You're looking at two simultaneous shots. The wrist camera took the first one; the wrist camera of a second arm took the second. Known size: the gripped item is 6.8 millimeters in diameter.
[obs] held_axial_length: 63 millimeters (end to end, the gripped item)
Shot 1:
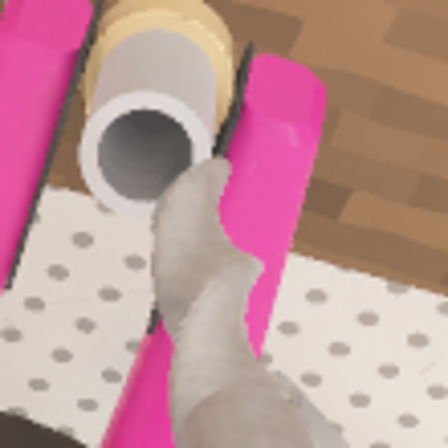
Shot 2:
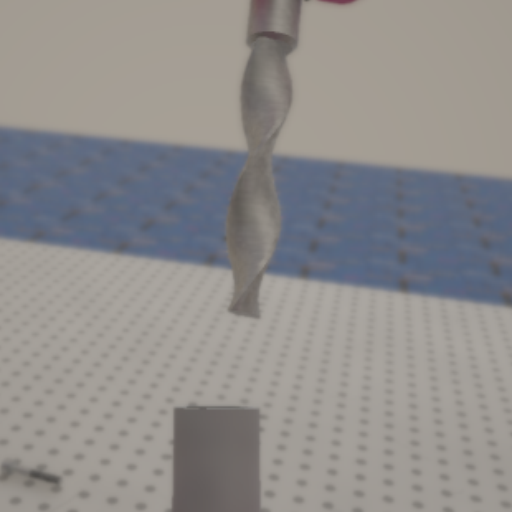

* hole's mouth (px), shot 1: [145, 155]
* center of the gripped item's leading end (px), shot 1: [191, 194]
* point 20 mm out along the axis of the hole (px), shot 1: [127, 263]
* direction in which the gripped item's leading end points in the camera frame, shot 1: [-0.09, -0.13, 0.99]
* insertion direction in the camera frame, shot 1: [0.02, -0.13, 0.99]
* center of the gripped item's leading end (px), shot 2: [244, 314]
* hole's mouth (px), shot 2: [216, 407]
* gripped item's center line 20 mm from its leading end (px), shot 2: [260, 154]
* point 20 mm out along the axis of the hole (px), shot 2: [217, 233]
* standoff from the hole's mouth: 10.7 mm
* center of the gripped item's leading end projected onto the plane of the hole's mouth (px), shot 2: [244, 406]
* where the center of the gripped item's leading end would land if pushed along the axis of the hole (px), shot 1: [196, 141]
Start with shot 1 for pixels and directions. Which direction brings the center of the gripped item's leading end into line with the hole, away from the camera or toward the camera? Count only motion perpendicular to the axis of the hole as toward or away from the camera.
away
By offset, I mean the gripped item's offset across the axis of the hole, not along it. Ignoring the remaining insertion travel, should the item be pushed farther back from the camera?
Yes.
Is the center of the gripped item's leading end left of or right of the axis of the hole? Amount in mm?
right, 3.5 mm
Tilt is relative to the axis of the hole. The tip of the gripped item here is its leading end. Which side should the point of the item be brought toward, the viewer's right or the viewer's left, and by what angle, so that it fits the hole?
The viewer's right, 6.1°
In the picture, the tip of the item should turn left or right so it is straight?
right
